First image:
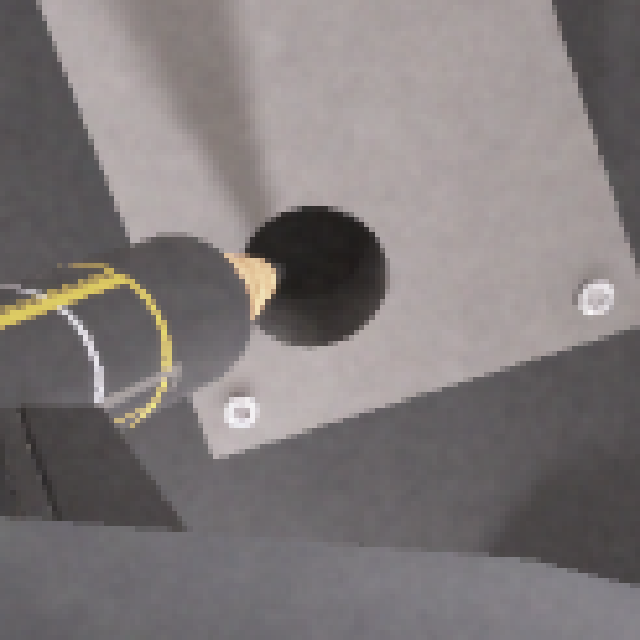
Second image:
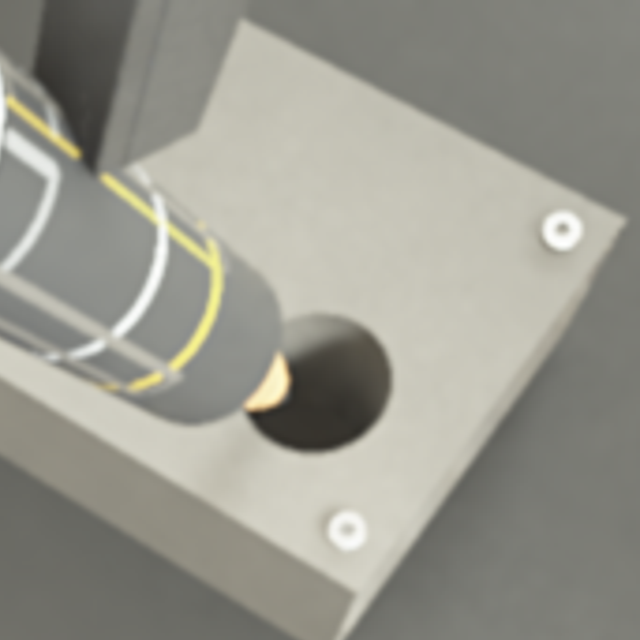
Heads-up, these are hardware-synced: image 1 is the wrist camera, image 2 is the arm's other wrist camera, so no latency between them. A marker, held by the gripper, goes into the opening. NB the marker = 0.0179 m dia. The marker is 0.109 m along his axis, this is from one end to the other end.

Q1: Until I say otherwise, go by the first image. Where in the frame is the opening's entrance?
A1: [311, 277]

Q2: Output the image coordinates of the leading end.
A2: [277, 269]

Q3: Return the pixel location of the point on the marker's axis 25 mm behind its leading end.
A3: [196, 303]

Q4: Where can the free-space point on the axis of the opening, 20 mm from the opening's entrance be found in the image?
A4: [323, 316]

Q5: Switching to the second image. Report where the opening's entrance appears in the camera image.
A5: [315, 383]

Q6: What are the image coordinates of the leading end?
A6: [281, 395]

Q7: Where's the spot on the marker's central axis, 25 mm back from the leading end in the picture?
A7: [217, 353]

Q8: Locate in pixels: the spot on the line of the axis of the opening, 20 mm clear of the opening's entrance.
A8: [335, 306]

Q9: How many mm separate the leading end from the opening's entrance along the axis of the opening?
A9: 0.5 mm

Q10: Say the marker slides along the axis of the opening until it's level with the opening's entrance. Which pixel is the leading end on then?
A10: [281, 396]

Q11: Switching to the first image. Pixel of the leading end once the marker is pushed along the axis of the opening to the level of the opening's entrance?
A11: [277, 268]

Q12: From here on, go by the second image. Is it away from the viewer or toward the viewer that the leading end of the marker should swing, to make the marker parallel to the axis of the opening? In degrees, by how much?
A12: 16.2 deg toward

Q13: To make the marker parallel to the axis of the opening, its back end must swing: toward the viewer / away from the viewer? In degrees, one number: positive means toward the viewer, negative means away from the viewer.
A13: -16.2

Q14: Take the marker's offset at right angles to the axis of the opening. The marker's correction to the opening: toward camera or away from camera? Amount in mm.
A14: Away from camera, 2.4 mm.

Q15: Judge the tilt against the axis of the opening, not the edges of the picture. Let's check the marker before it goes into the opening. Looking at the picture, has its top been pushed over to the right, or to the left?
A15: Left

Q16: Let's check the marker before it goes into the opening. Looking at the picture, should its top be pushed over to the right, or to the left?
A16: Right
